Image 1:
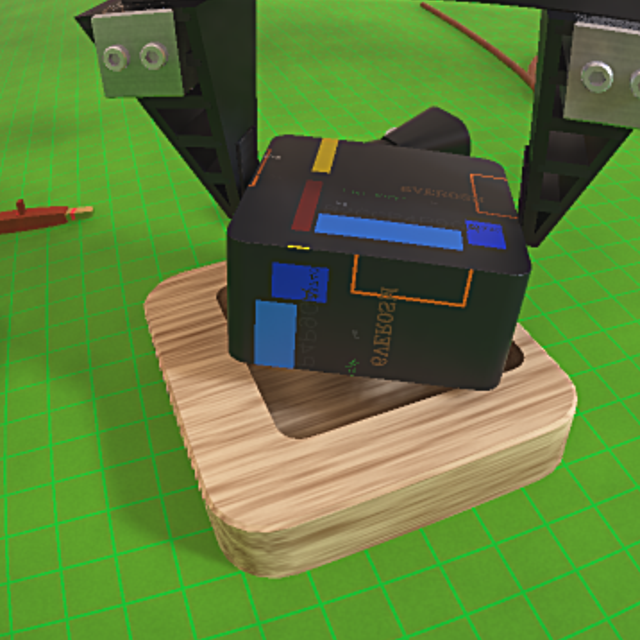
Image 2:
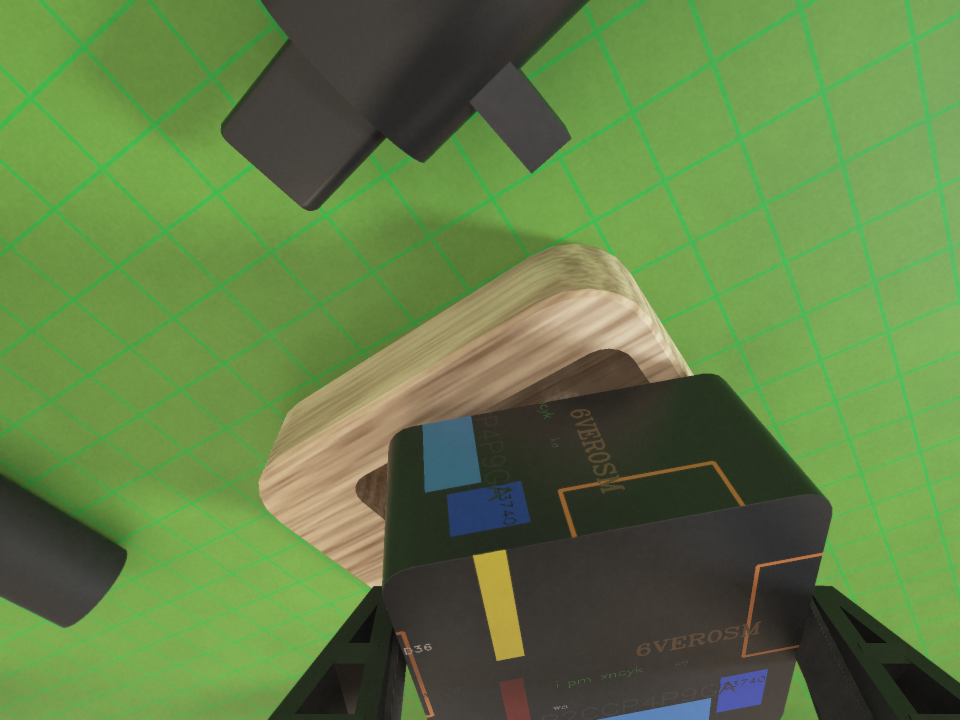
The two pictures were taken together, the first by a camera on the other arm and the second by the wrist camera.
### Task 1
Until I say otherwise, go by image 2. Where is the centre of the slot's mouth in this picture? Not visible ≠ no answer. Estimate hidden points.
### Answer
(555, 510)
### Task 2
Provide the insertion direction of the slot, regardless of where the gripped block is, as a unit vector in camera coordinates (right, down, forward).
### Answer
[0.00, -0.58, 0.81]
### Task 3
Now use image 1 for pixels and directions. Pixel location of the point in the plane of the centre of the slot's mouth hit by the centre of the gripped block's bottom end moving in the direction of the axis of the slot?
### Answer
(370, 316)
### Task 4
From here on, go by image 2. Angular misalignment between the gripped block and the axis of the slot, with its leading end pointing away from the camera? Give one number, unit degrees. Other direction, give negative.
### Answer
3
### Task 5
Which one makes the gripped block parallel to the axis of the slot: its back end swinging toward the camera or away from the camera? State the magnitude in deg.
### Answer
Away, 3°
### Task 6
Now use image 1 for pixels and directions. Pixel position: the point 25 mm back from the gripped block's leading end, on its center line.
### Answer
(383, 198)
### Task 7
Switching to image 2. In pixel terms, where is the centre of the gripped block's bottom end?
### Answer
(568, 522)
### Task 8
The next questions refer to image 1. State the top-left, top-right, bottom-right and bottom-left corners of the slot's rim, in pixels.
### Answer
(211, 288), (415, 236), (533, 362), (284, 445)
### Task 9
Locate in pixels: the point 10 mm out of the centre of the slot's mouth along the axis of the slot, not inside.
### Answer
(360, 286)
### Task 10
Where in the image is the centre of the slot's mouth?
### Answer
(361, 322)
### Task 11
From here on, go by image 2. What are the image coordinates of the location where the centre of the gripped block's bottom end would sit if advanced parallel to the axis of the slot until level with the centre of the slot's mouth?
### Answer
(565, 502)
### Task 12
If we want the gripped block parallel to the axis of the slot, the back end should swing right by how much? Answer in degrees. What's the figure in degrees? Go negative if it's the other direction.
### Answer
-7
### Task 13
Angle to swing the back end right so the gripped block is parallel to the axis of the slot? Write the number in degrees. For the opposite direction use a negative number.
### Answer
-7
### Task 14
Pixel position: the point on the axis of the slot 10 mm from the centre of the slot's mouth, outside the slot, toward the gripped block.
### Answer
(561, 556)
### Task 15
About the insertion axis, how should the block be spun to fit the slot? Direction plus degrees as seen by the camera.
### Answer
CCW 27°
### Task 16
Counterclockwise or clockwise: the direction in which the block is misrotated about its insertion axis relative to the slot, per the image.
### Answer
clockwise
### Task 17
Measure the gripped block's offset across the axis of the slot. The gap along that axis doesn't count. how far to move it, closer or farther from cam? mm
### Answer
farther, 2.1 mm
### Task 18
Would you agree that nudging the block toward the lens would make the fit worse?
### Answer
Yes
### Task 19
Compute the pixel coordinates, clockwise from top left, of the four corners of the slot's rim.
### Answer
(343, 486), (618, 337), (752, 533), (513, 624)
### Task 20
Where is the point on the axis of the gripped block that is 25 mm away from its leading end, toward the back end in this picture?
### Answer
(609, 654)
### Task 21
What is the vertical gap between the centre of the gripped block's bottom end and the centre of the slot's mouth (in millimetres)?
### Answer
4.8 mm
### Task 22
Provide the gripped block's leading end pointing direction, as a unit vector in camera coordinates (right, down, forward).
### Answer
[-0.11, -0.51, 0.85]
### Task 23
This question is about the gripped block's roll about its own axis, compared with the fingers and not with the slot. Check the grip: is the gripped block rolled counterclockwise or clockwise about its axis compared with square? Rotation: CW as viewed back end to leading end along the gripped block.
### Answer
Counterclockwise
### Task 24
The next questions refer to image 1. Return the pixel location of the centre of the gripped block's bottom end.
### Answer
(370, 299)
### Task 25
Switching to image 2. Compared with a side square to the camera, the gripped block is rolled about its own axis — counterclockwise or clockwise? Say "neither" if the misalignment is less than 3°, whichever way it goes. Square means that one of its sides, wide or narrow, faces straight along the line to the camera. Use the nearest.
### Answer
Clockwise
